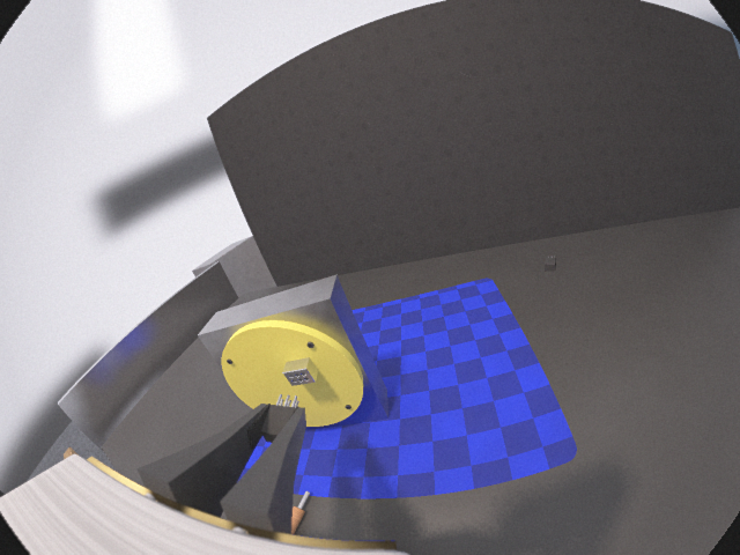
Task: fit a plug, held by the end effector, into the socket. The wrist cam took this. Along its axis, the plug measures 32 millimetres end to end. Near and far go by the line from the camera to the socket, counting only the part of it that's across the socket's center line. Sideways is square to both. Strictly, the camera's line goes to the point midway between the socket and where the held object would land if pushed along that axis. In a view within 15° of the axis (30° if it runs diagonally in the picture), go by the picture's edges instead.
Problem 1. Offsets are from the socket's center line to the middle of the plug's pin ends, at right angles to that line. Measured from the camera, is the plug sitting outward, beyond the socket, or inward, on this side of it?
Inward
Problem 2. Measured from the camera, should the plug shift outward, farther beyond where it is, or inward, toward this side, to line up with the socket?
Outward
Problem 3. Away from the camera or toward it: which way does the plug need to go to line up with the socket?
away
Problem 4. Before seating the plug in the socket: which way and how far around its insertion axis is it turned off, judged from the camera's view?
clockwise 18°
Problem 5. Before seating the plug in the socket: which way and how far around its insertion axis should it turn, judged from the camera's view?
counterclockwise 18°
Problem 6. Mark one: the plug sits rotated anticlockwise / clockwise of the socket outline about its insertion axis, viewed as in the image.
clockwise
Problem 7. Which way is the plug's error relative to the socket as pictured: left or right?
Left
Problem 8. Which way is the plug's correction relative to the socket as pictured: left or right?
Right
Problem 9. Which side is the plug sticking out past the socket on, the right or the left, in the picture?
left
